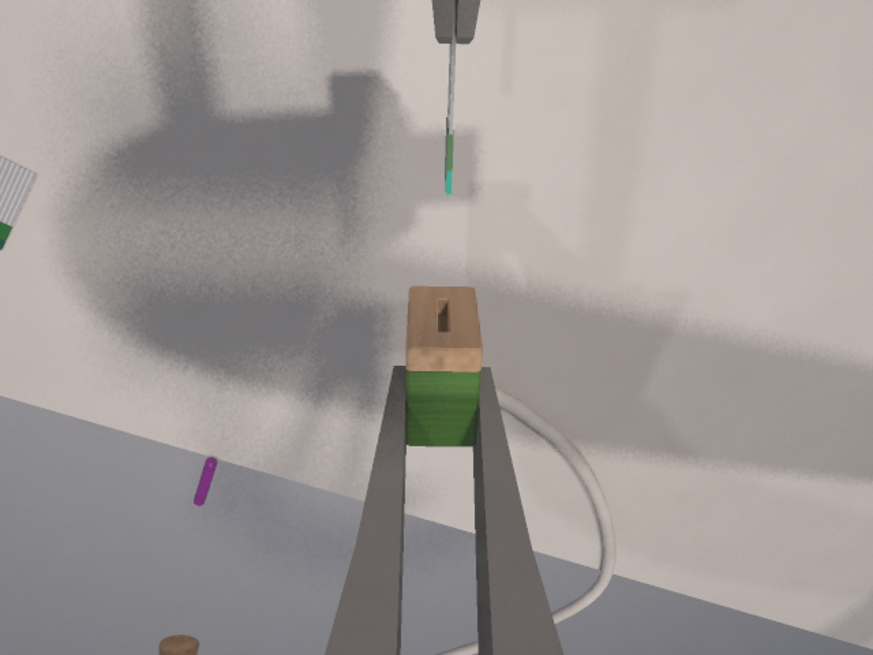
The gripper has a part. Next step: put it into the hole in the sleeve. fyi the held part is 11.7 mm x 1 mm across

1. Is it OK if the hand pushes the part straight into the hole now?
Yes. It's lined up and straight, so guide it straight in.

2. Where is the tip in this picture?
[447, 183]

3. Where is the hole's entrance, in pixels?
[443, 314]

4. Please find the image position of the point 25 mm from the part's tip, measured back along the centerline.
[453, 27]

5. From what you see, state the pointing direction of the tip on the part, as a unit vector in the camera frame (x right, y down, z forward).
[-0.02, 0.85, 0.53]

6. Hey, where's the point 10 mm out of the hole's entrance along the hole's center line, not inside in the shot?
[444, 269]

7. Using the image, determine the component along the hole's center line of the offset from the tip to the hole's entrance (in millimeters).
26.8 mm

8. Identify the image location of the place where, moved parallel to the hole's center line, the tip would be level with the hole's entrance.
[443, 314]

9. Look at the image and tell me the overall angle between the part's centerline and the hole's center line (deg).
0.0°
